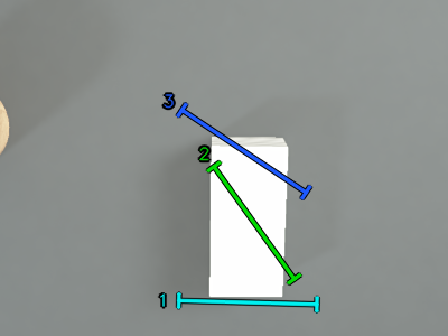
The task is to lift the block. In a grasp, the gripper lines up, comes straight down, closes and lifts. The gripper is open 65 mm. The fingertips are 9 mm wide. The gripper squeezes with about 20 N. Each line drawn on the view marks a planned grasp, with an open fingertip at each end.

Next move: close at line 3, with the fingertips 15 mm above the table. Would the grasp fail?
Yes.
